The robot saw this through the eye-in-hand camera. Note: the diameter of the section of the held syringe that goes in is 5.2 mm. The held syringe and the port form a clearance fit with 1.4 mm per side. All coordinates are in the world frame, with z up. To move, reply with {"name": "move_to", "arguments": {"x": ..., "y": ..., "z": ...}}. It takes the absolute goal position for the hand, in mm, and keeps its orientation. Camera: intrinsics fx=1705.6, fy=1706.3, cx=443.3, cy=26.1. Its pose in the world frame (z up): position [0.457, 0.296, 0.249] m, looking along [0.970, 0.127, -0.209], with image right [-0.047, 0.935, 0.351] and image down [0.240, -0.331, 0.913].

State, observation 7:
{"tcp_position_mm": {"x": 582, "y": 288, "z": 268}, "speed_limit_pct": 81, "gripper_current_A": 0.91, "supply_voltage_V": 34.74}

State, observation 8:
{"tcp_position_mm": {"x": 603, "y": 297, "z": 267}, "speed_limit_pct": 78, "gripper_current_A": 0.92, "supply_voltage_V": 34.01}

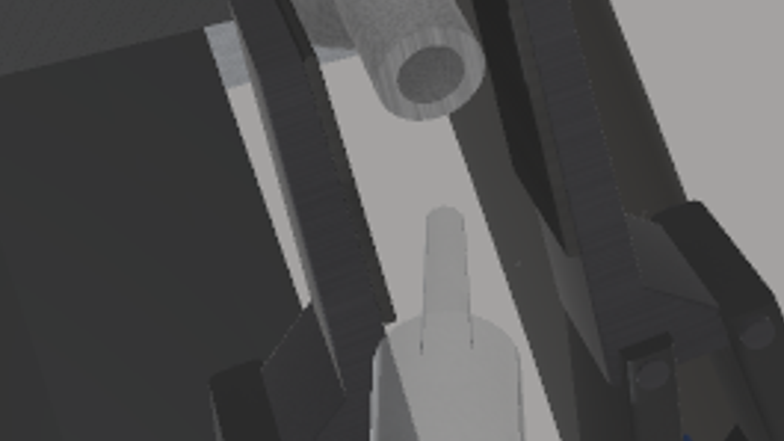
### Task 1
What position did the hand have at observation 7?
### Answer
{"x": 582, "y": 288, "z": 268}
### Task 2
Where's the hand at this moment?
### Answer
{"x": 603, "y": 297, "z": 267}
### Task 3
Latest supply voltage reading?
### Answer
34.01 V
